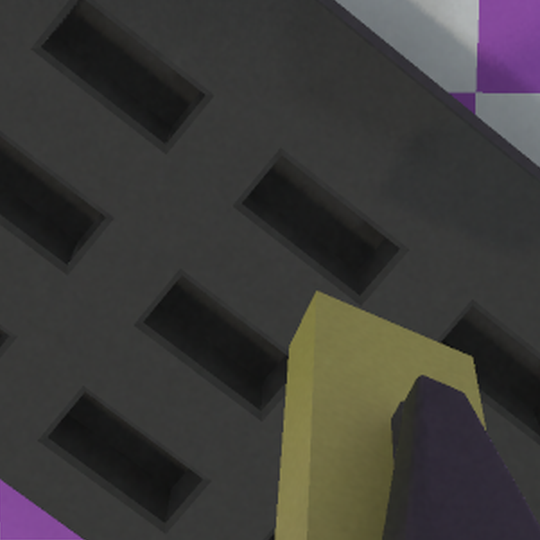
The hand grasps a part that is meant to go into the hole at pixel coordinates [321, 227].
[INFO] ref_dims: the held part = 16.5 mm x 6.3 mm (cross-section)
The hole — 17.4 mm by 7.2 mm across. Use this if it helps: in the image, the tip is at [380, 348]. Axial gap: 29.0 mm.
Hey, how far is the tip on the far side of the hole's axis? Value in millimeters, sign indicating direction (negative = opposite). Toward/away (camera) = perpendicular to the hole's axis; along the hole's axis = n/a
+5

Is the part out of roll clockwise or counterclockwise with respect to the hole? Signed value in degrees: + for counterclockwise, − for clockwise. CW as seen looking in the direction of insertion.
+15

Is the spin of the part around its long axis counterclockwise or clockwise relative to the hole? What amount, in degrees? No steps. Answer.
15° counterclockwise

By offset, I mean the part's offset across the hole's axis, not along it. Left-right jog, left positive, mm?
5 mm

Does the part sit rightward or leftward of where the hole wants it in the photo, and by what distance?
Rightward, 5 mm

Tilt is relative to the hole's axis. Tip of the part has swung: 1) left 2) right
2

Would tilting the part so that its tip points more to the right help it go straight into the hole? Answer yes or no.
no

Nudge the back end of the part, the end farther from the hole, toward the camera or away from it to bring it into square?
Toward the camera

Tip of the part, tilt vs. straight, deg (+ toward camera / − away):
4°

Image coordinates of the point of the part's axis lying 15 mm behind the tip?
[384, 418]

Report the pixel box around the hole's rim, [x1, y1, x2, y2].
[241, 156, 400, 297]

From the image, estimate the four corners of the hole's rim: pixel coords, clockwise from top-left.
[281, 156], [400, 250], [360, 297], [241, 205]

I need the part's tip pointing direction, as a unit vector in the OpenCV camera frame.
[0.00, -0.30, 0.95]

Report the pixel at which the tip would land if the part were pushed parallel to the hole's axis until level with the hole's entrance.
[366, 262]

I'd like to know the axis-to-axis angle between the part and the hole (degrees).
5
